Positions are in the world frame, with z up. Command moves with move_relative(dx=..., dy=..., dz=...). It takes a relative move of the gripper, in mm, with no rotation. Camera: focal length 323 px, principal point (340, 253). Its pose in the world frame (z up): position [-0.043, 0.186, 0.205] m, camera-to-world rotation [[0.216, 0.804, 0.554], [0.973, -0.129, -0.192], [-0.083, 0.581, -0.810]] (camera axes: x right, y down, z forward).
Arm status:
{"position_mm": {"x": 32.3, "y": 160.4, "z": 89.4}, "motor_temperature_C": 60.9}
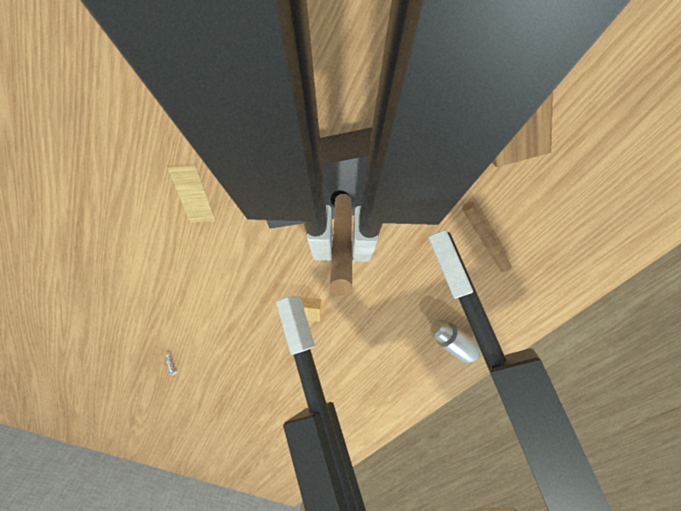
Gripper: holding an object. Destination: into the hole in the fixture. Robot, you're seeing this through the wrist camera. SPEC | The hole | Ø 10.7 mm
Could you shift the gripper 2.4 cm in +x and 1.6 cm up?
move_relative(dx=24.0, dy=0.0, dz=16.0)
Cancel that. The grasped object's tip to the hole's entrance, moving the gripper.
move_relative(dx=-1.1, dy=-1.5, dz=-0.5)
